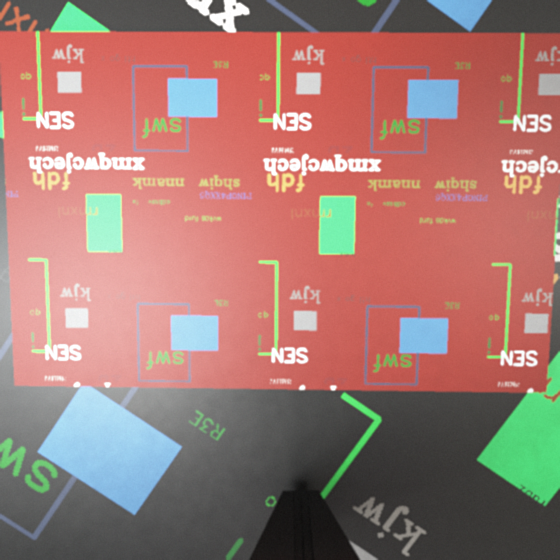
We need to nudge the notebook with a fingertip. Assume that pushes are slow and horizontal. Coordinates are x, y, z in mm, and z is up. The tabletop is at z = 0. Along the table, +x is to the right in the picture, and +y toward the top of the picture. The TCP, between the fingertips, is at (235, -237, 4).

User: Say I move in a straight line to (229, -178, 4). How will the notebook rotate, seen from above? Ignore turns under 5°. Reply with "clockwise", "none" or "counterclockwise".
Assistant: none
